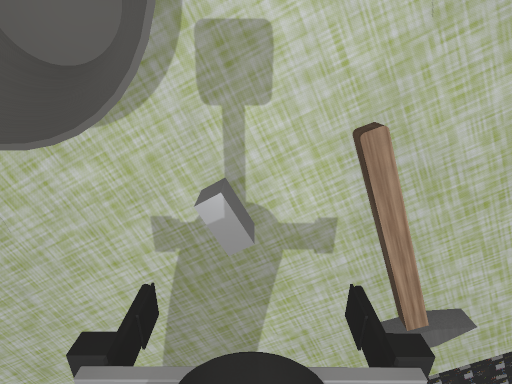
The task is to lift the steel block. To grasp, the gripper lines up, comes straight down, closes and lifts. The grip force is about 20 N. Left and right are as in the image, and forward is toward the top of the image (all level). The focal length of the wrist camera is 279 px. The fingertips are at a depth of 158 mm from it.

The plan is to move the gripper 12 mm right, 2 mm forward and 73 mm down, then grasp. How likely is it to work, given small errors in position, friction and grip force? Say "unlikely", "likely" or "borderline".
borderline
